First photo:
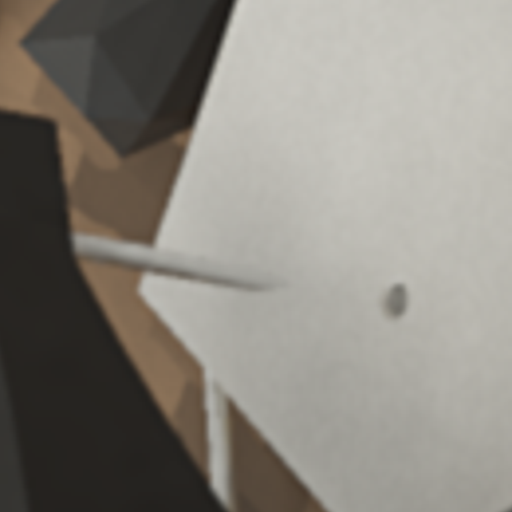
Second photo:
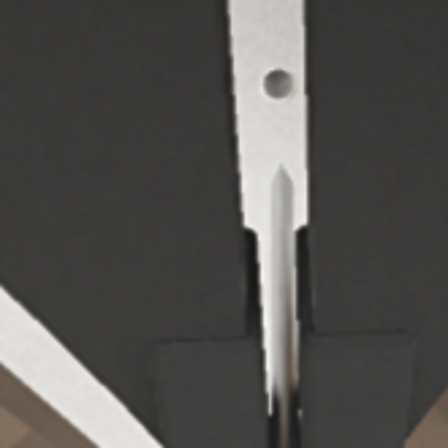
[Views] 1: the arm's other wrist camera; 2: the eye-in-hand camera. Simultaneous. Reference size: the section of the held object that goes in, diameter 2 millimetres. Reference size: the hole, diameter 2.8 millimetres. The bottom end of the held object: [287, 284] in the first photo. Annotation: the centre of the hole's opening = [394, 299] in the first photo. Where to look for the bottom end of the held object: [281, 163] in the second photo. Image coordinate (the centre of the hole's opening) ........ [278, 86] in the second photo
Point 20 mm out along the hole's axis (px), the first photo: [197, 297]
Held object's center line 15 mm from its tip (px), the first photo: [126, 256]
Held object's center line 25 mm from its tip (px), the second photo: [284, 393]
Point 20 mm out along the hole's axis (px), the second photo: [284, 211]
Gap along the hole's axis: 11 mm
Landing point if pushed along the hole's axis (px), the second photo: [278, 100]
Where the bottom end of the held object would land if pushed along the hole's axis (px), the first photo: [390, 285]

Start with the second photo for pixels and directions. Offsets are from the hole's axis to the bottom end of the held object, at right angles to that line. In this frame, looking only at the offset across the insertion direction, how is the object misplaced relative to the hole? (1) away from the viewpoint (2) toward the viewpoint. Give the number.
1

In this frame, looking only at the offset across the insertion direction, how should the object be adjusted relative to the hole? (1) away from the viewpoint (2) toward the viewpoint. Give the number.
2

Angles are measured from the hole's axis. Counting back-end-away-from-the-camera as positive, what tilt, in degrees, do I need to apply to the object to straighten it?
-7 degrees

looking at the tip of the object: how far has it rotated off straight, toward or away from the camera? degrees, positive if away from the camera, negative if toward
-7°

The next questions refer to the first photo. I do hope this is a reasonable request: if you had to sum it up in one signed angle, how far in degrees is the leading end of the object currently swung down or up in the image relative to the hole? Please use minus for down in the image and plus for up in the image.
-7°

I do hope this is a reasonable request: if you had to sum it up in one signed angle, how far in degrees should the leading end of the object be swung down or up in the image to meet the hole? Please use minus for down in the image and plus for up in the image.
+7°
